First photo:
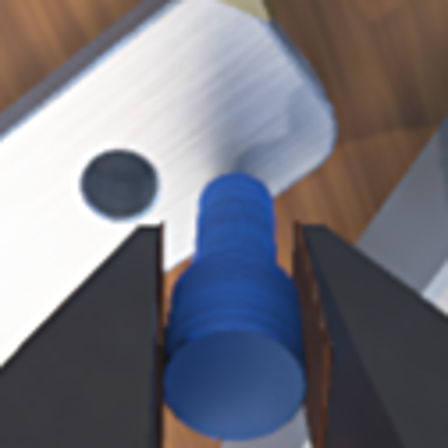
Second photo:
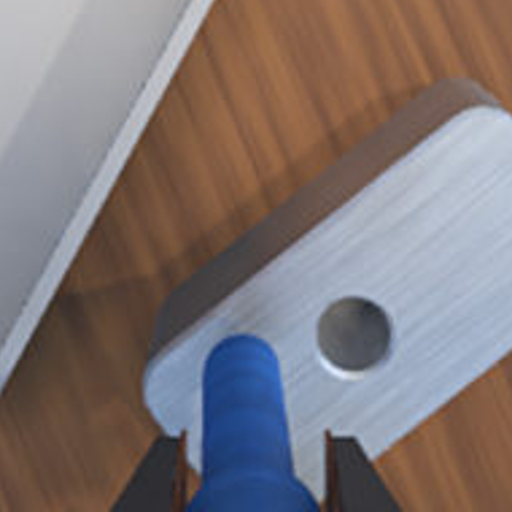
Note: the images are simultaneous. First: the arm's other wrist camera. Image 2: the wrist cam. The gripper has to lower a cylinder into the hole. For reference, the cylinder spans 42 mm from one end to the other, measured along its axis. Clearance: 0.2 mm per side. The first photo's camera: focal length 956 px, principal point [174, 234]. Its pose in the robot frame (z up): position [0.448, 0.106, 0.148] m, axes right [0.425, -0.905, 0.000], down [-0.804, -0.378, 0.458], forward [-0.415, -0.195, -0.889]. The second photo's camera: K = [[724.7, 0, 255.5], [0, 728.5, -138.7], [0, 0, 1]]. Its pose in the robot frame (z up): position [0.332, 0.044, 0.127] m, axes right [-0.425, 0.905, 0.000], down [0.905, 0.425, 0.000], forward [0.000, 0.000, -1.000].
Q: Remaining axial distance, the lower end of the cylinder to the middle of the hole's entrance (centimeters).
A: 0.74 cm

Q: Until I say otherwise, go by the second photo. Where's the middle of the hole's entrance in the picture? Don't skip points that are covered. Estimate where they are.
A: [354, 337]

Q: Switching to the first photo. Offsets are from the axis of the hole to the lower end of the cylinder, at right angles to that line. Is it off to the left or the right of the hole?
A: right

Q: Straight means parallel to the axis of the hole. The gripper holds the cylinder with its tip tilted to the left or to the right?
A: The tip is tilted to the right.

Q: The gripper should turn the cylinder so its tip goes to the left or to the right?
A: So the tip goes to the left.

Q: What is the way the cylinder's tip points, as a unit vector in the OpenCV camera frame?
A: [0.06, -0.48, 0.87]

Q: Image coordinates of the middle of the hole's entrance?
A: [120, 186]

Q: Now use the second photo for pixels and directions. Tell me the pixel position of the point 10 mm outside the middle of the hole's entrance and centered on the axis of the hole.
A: [363, 385]

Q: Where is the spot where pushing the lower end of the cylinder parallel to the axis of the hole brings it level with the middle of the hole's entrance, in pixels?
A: [242, 339]

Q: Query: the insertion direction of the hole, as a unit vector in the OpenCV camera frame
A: [0.00, 0.00, 1.00]

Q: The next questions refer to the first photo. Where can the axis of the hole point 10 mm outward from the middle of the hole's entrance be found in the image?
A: [116, 216]

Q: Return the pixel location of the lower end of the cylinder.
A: [235, 206]

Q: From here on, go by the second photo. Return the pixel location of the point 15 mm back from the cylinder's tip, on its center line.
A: [246, 456]

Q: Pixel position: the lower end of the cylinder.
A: [241, 373]

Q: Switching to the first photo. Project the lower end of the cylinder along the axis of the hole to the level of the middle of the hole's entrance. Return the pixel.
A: [232, 185]

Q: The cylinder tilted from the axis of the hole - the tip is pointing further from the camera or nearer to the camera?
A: Nearer

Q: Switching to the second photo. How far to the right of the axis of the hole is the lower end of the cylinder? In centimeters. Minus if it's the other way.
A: -1.69

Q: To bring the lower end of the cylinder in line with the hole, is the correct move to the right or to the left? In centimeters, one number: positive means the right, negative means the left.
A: 1.69
